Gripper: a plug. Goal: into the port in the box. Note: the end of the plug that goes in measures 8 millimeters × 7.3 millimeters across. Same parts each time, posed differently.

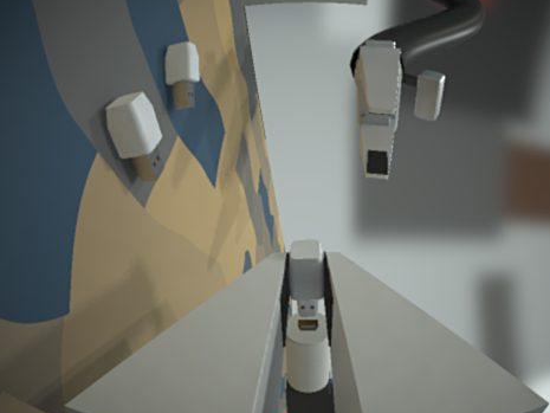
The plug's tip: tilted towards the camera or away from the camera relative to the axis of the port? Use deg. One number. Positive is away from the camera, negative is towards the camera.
15
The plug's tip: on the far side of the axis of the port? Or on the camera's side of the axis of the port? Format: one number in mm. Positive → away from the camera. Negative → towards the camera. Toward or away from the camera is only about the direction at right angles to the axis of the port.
-2.8
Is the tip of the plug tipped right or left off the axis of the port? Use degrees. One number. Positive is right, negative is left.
1
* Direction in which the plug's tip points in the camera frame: [0.04, 0.79, 0.61]

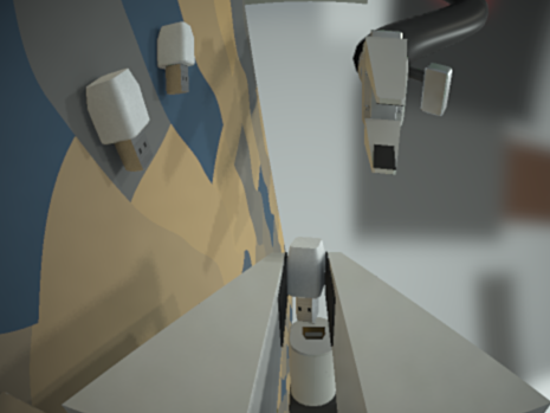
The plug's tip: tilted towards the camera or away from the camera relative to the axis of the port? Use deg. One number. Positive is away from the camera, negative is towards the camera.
0
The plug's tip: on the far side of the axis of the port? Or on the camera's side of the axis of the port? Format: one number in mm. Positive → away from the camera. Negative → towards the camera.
4.2
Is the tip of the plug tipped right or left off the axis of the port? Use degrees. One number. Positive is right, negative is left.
0
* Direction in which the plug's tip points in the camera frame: [0.01, 0.93, 0.38]

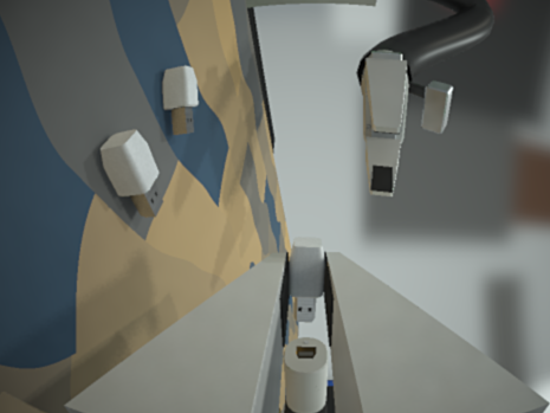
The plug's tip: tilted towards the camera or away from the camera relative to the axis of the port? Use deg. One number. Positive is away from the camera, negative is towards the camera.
-1
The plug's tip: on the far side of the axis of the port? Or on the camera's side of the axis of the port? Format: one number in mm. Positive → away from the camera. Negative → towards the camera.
-4.1
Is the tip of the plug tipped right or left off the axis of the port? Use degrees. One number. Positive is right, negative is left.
-3
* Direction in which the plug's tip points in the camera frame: [-0.04, 0.93, 0.36]

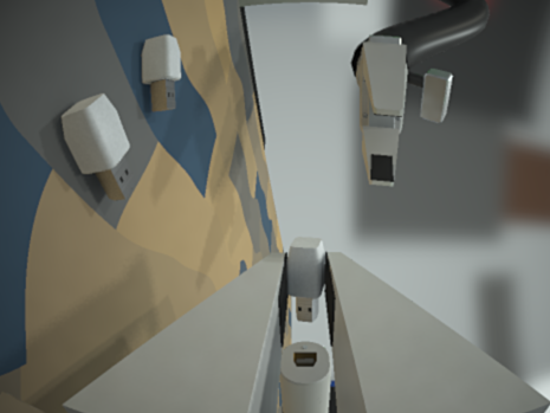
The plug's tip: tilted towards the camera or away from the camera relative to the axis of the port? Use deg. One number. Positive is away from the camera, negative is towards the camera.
0
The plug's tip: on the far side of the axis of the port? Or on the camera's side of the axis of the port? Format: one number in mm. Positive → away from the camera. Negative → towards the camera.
11.0
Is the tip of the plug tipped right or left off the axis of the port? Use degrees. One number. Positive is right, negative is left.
0
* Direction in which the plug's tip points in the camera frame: [0.01, 0.93, 0.37]

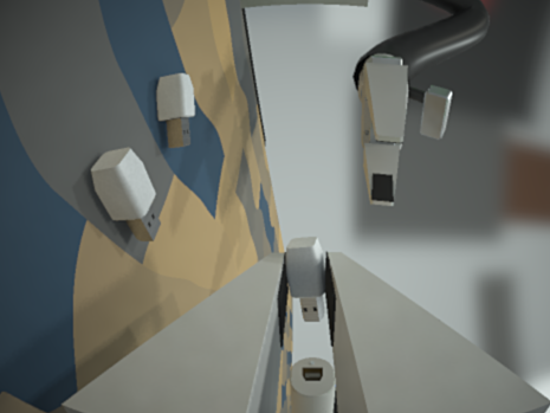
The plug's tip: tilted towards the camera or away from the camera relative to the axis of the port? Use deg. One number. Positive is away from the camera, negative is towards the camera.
-1
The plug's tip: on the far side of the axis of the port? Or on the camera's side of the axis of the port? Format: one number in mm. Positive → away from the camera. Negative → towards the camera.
3.6
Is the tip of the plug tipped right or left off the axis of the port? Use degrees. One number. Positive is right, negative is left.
8
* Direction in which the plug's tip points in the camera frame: [0.14, 0.93, 0.35]
